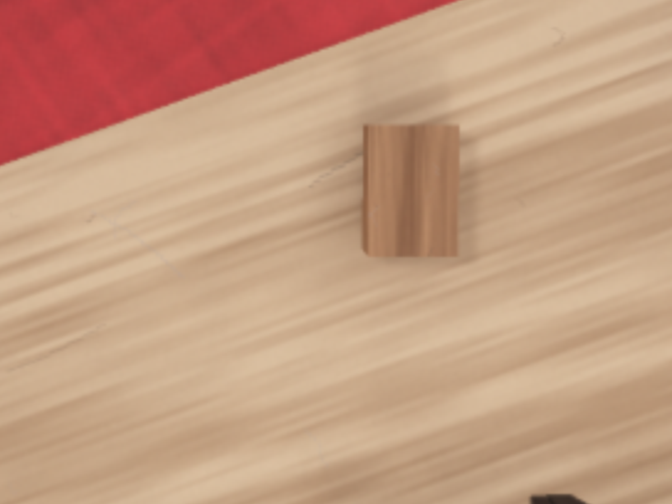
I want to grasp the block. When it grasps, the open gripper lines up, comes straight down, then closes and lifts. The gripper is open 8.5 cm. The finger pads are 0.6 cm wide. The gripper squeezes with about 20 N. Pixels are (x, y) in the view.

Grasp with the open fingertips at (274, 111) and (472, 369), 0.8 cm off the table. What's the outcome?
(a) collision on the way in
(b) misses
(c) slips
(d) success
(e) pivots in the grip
c
